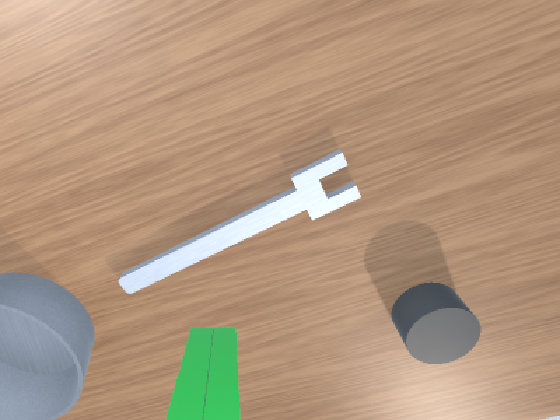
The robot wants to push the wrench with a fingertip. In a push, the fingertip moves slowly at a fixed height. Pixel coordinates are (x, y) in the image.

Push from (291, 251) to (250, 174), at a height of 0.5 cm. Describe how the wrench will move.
It slides, and turns counterclockwise by about 25° (seen from above).

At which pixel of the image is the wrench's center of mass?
(238, 228)

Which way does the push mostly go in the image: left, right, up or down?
up
